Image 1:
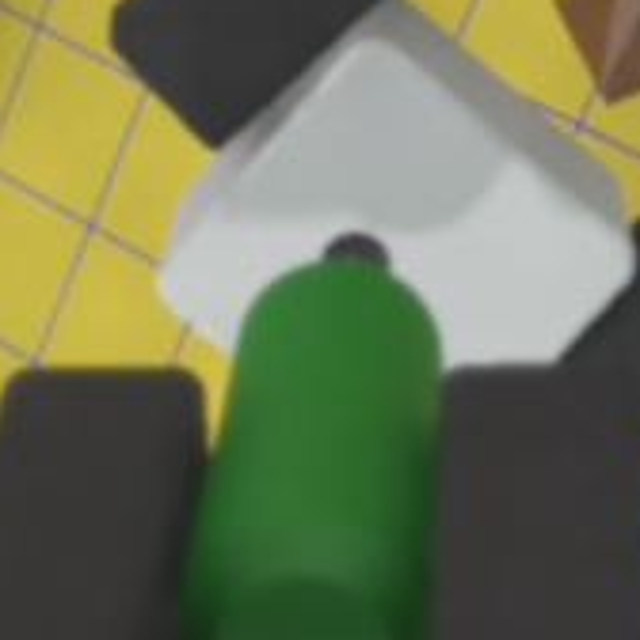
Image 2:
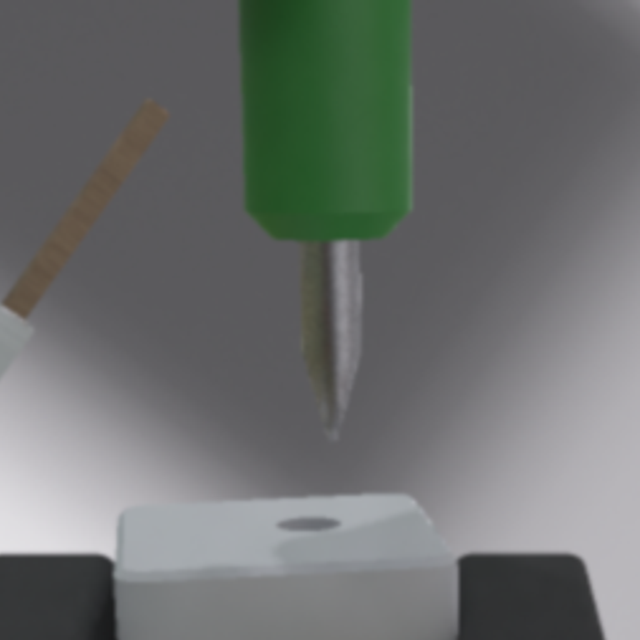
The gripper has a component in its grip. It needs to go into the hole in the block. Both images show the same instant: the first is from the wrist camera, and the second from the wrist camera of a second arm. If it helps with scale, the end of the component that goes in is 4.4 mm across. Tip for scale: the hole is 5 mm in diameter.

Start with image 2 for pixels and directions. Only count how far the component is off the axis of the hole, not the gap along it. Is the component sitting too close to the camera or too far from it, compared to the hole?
Too close
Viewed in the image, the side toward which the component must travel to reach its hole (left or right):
Left
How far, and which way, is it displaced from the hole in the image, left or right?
2.0 mm right
